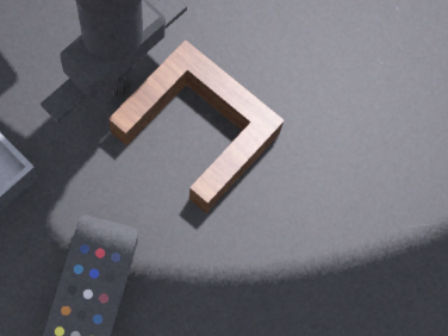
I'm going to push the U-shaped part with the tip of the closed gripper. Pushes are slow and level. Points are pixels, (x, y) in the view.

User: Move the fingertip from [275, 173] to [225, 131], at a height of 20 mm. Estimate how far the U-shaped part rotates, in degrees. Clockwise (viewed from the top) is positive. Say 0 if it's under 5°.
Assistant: 0
